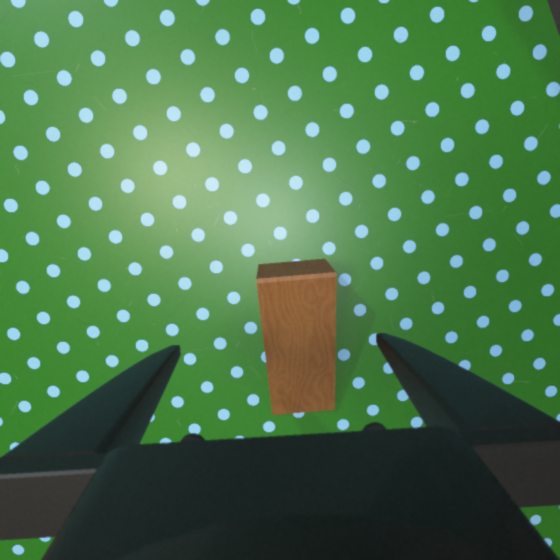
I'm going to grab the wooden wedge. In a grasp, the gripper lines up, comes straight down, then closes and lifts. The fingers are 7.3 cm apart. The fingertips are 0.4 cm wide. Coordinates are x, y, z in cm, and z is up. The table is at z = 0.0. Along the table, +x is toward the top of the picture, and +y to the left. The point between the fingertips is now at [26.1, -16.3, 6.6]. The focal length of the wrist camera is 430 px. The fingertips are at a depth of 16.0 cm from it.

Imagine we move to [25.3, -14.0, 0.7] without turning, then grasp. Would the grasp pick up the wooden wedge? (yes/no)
no

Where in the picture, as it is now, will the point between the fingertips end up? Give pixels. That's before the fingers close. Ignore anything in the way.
[231, 318]
